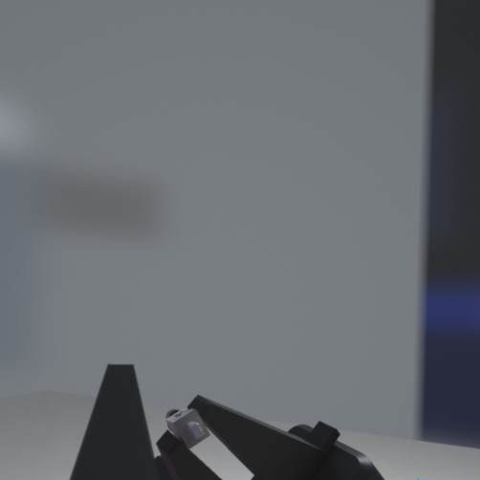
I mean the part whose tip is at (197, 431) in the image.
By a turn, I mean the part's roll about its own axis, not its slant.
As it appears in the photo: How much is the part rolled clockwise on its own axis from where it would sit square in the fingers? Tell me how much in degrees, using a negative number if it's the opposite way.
17

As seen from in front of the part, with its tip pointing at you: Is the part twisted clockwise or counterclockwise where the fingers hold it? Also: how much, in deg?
17° clockwise

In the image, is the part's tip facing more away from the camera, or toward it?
toward

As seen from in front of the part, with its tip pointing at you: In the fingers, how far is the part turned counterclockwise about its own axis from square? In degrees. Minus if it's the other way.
-17

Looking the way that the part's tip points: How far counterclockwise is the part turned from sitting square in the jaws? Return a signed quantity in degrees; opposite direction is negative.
17
